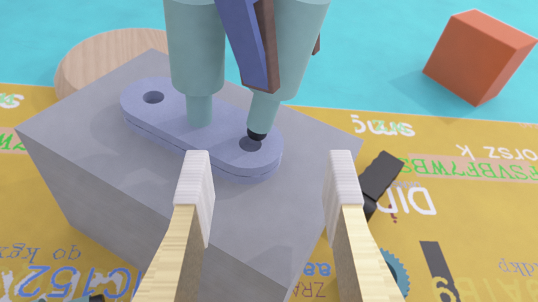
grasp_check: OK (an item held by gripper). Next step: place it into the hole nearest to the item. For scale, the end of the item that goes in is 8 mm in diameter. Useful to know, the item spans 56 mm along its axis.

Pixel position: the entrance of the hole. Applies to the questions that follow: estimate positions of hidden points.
(250,143)
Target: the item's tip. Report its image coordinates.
(256,134)
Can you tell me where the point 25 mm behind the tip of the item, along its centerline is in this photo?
(271,81)
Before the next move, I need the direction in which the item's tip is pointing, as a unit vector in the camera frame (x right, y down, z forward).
[-0.24, 0.70, 0.67]
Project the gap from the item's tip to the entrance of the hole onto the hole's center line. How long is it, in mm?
1.8 mm
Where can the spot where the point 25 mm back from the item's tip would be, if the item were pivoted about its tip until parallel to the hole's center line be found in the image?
(262,82)
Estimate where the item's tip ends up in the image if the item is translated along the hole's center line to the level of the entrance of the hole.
(255,138)
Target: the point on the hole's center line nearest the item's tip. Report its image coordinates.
(250,140)
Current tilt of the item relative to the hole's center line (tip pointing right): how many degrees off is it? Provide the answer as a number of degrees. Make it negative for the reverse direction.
-7
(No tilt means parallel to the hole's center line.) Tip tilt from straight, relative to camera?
3° toward the camera.
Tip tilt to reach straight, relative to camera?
3° away from the camera.
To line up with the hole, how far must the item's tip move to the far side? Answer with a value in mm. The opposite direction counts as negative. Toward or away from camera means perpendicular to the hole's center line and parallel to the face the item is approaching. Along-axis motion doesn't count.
-3.4
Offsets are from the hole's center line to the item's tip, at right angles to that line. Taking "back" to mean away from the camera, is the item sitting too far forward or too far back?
too far back
